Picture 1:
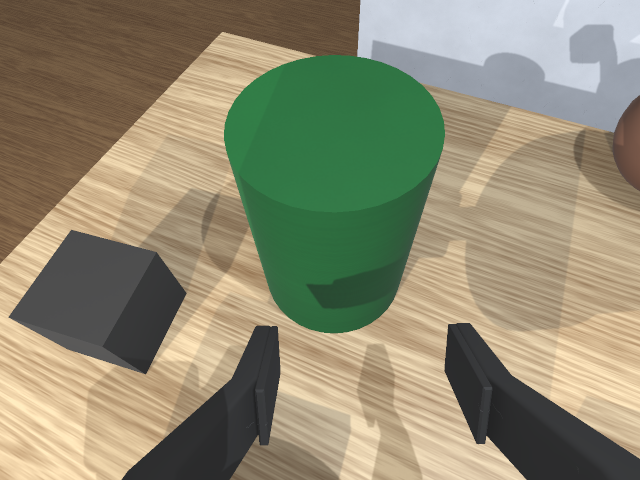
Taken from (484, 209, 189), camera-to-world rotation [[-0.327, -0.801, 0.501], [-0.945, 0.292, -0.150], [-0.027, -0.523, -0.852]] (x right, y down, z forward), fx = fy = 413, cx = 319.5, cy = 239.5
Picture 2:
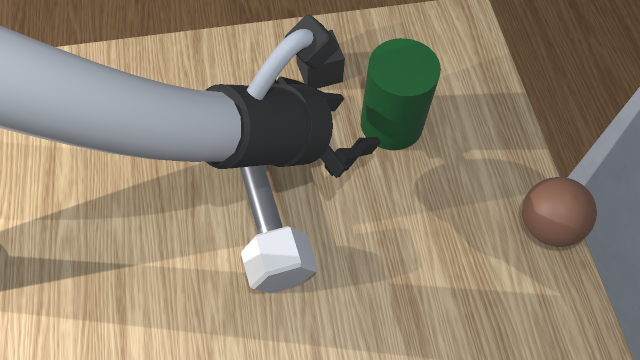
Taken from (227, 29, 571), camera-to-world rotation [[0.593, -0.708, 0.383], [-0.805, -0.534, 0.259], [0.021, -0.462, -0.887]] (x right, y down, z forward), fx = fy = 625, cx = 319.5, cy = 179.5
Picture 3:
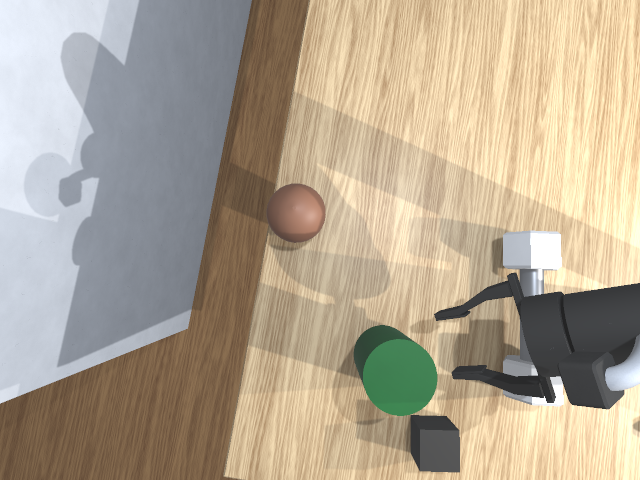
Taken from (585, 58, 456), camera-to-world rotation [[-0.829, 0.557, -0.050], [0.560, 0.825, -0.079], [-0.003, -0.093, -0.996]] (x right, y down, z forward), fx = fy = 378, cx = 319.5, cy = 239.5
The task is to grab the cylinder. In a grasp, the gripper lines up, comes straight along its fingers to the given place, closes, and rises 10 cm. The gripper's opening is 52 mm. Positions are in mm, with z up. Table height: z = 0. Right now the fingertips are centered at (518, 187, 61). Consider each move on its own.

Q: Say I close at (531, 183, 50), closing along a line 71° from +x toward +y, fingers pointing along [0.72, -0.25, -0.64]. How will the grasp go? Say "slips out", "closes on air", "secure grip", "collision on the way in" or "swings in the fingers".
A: closes on air

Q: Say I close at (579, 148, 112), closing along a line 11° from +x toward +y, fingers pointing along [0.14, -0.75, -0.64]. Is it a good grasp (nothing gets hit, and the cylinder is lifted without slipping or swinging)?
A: No

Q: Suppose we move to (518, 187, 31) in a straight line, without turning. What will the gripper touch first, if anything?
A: Nothing
